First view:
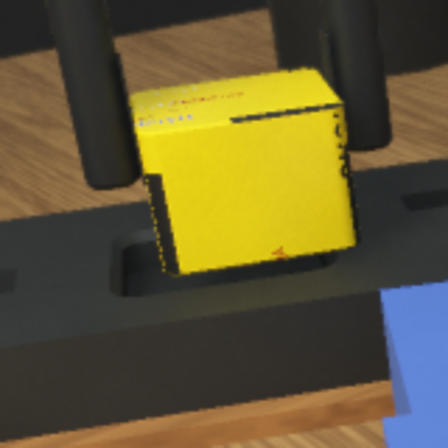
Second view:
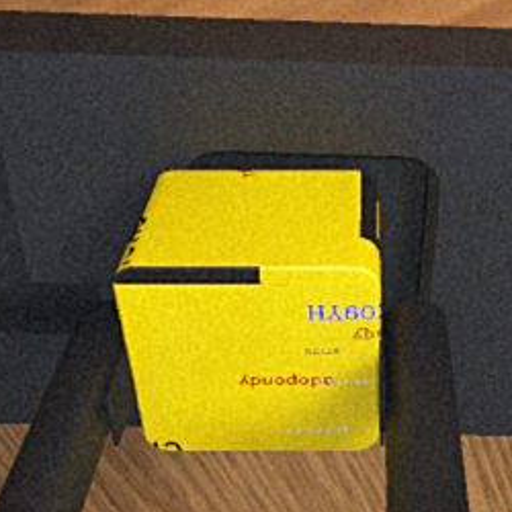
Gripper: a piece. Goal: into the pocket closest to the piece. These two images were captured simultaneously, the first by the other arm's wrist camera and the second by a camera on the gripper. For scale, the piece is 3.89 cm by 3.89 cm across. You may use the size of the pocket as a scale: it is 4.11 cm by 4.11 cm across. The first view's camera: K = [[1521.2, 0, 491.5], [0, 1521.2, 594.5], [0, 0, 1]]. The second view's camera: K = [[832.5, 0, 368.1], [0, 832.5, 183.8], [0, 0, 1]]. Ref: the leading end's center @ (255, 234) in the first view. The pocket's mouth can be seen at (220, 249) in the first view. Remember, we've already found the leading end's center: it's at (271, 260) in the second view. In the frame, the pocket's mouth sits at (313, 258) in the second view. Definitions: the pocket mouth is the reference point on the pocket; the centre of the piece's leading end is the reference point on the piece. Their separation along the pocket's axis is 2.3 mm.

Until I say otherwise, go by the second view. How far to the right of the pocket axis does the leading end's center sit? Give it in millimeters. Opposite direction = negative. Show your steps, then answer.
Leading end at (271, 260), pocket at (313, 258)
Gap along the axis ≈ 2.3 mm
Pushed straight in, it lands at (272, 253)
Its miss has a component of 40.6 px to the left
Scale that way ≈ 5.39 px/mm
Offset = 40.6 / 5.39 = 7.5 mm
So: -7.5
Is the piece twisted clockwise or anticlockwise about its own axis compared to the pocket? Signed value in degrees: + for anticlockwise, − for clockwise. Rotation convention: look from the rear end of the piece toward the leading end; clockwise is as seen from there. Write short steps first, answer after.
Across its leading end, its midline runs from (168, 260) to (374, 260)
Matched to the pocket, that would run from (167, 257) to (374, 263)
So it's rolled about 2° anticlockwise
So: +2
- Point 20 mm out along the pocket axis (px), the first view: (202, 152)
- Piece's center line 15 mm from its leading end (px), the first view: (242, 161)
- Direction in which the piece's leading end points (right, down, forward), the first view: [0.08, 0.86, 0.51]
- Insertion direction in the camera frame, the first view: [0.08, 0.86, 0.51]
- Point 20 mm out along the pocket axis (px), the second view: (306, 330)
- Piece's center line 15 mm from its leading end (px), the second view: (262, 314)
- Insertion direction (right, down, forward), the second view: [0.00, -0.53, 0.85]
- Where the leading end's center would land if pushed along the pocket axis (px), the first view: (256, 245)
